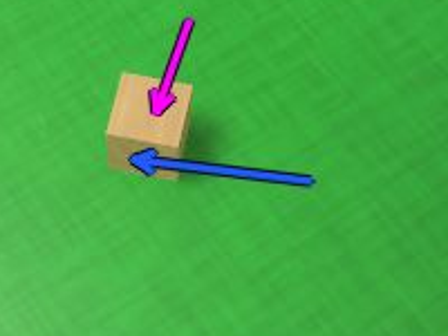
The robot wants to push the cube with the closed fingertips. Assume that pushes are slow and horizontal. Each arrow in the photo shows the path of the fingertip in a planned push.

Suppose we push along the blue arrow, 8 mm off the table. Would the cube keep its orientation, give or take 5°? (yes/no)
no
